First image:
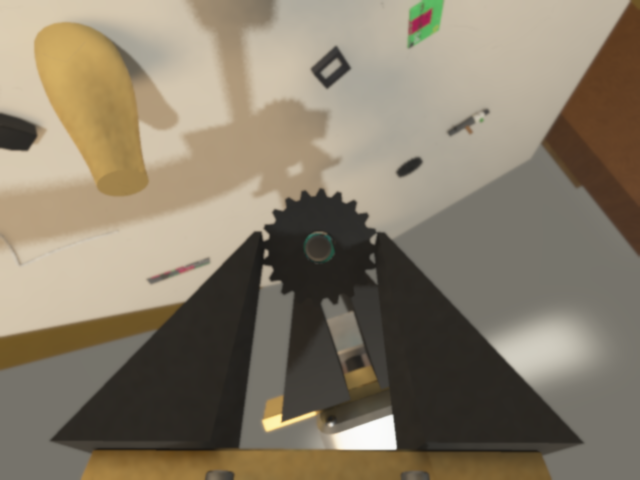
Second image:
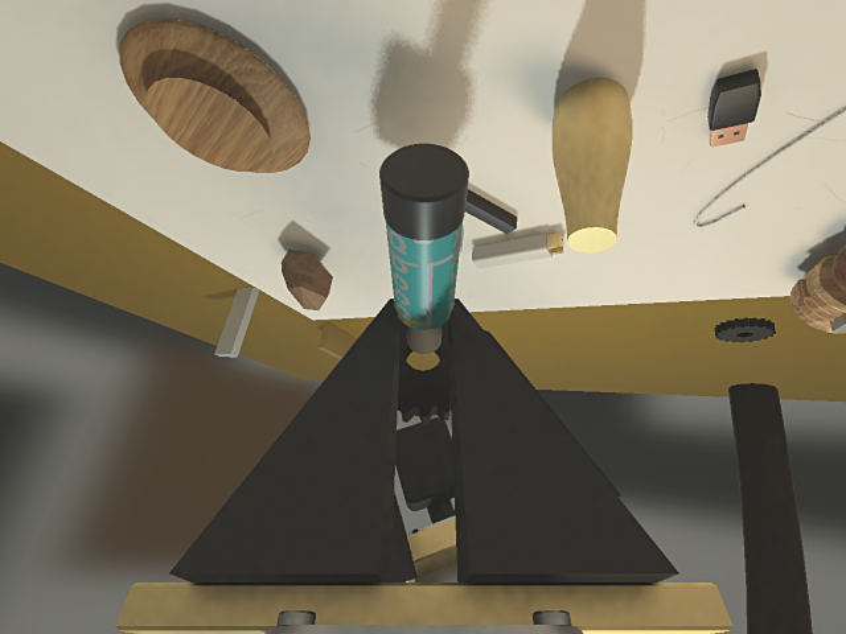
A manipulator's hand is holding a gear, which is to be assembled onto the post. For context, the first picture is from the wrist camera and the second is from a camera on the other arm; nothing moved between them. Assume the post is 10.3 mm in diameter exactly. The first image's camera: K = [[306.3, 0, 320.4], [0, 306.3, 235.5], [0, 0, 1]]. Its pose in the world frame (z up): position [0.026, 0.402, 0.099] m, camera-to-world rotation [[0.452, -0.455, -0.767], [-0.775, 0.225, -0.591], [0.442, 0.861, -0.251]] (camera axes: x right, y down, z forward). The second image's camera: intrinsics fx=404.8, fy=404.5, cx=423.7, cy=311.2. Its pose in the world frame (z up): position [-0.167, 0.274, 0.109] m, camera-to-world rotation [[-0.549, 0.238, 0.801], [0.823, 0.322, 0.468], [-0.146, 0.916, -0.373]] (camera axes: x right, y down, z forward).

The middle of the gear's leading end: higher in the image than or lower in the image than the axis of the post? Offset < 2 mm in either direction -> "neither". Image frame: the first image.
neither

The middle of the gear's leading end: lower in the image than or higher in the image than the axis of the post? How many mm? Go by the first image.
0.1 mm lower
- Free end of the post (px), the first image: (318, 248)
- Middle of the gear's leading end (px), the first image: (319, 247)
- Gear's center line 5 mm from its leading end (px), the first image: (319, 247)
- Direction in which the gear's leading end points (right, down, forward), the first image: [-0.01, 0.07, 1.00]
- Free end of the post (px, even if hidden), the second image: (424, 340)
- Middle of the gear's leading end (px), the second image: (423, 353)
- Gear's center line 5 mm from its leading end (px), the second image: (423, 360)
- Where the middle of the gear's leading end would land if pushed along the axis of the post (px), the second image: (423, 340)
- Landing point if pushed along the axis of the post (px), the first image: (319, 248)
